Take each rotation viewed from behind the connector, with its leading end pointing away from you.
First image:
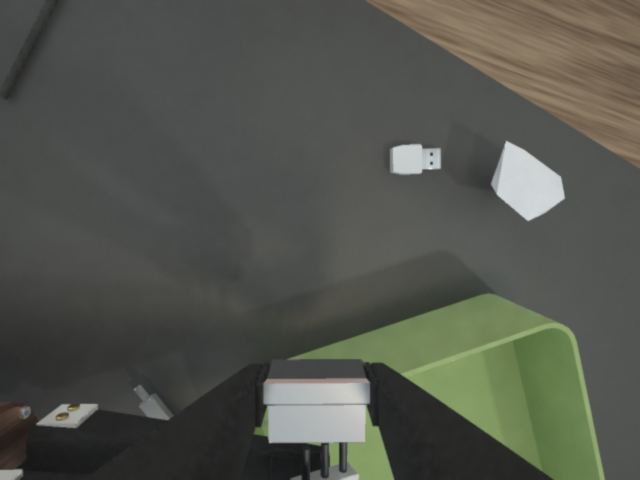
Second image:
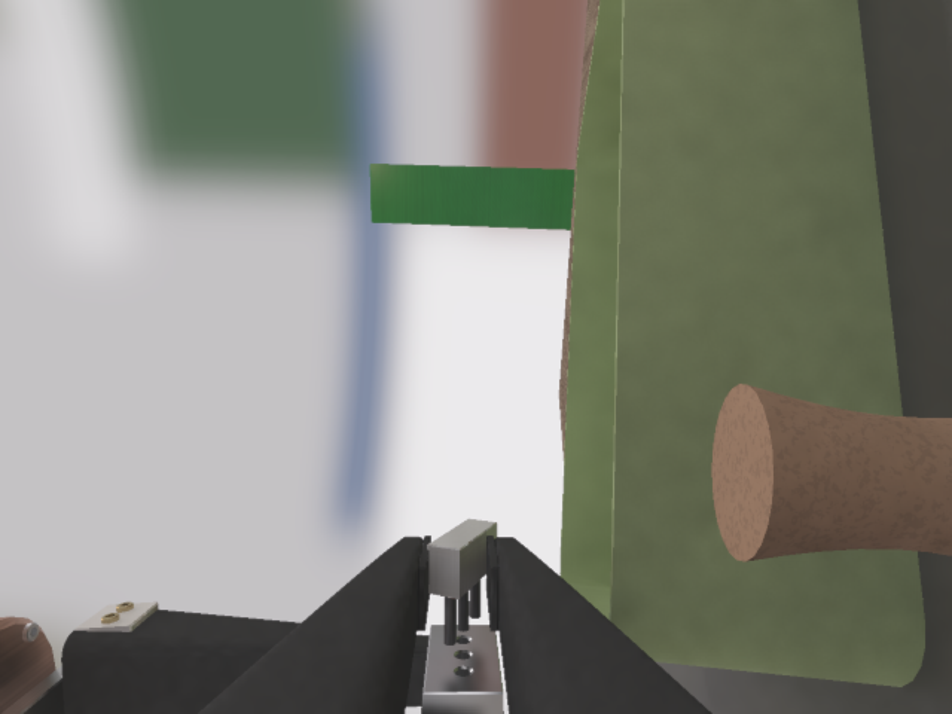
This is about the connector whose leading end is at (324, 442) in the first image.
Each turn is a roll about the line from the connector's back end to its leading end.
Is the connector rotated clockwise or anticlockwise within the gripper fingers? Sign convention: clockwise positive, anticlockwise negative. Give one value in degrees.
25
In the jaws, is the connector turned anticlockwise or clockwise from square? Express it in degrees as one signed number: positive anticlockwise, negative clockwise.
-25
